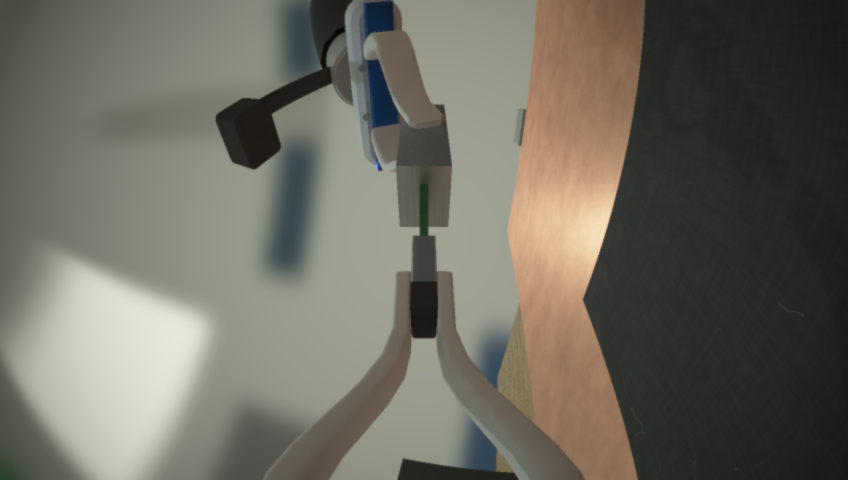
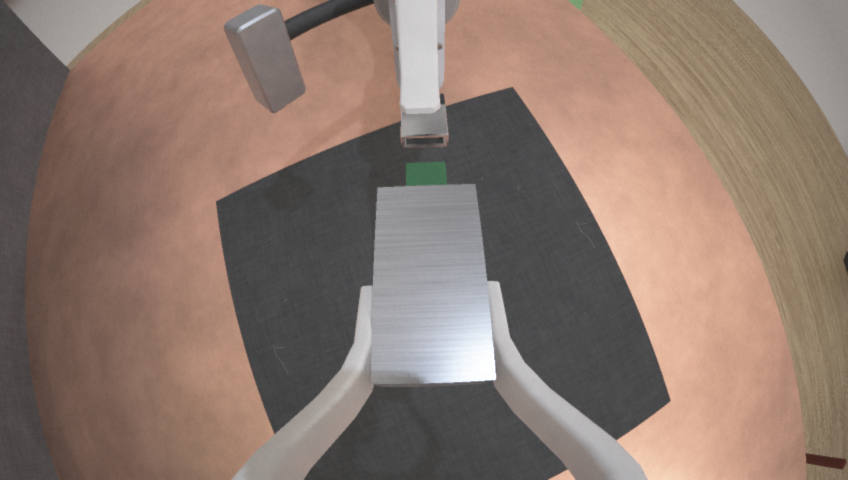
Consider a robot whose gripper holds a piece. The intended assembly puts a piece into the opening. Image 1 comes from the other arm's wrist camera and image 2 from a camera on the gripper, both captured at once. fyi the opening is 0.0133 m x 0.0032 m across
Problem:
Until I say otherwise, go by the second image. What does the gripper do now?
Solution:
It's lined up and straight, so push it straight in.
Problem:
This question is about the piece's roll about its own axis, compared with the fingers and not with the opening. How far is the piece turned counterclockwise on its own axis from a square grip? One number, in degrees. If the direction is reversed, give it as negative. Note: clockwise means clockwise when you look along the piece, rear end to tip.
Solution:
0
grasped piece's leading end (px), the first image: x=424, y=229
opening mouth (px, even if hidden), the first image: x=423, y=254
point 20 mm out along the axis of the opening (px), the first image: x=423, y=210
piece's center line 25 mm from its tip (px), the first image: x=424, y=183
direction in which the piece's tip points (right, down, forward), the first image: [0.00, 0.72, -0.70]
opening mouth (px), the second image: x=424, y=141
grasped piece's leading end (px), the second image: x=425, y=164
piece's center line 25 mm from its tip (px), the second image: x=428, y=230
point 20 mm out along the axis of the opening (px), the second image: x=426, y=186
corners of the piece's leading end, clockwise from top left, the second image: x=406, y=163, x=444, y=161, x=444, y=166, x=407, y=168
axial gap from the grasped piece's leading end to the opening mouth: 10.9 mm
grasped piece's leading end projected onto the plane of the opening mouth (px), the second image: x=424, y=141
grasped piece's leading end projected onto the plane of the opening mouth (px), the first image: x=424, y=254
